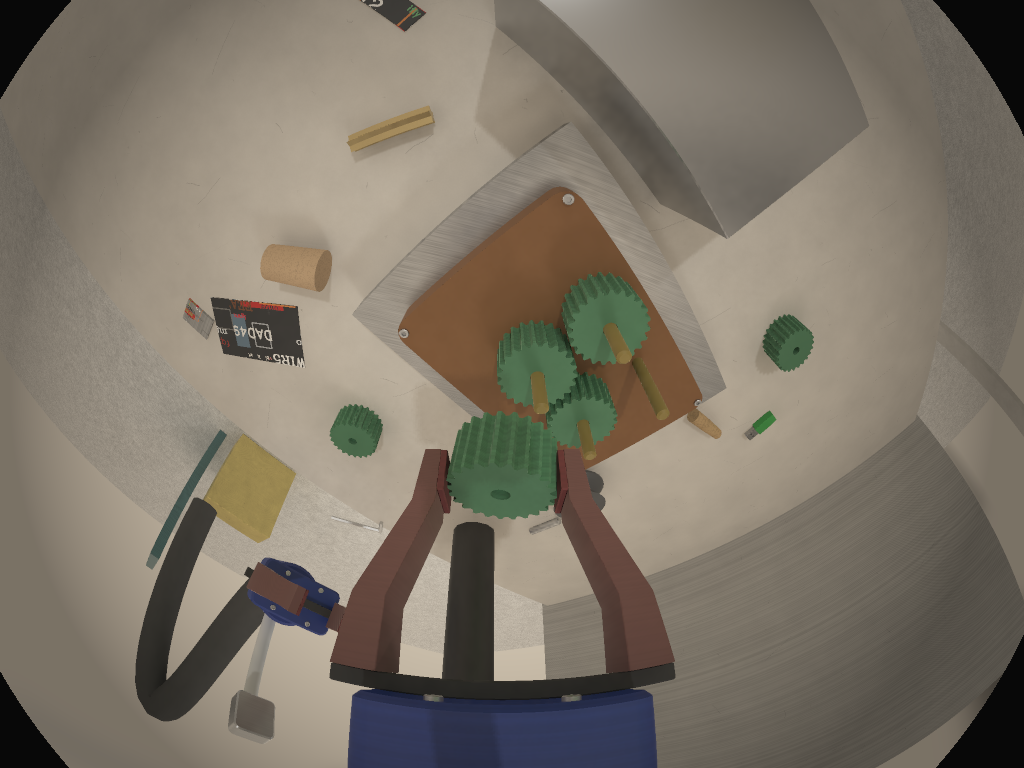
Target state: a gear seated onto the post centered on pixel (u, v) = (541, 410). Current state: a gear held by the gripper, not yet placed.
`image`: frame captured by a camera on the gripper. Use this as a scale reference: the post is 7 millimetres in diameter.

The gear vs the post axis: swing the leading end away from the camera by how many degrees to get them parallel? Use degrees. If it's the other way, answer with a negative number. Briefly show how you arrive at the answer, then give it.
If it were straight, the gear would be seen about 48° from end-on
It's seen about 53° from end-on
Its back end leans 53 - 48 = 5° farther from the camera, so its leading end points closer to the camera
So: 5
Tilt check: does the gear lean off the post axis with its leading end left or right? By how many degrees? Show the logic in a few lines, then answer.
Leading end at (506, 445)
20 mm back along its center line: (501, 487)
If it were straight, that would be at (507, 485)
The difference has a component of 6.2 px left
At about 2.72 px/mm, that's 6.2 / 2.72 = 2.3 mm
Its back end leans asin(2.3 / 20) = 7° that way, so its leading end points right
So: Right, 7 degrees
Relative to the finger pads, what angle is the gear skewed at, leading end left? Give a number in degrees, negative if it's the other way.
-6
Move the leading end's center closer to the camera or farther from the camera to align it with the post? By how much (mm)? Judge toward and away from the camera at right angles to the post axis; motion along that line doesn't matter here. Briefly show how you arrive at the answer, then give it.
Leading end at (506, 445), post at (541, 410)
Gap along the axis ≈ 21.8 mm
Pushed straight on, it lands at (506, 409)
Its miss has a component of 3.1 px closer to the camera
Scale that way ≈ 1.65 px/mm
Offset = 3.1 / 1.65 = 1.9 mm
So: Farther, 1.9 mm
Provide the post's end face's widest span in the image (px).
10 px
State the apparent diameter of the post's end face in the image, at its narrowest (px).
8 px
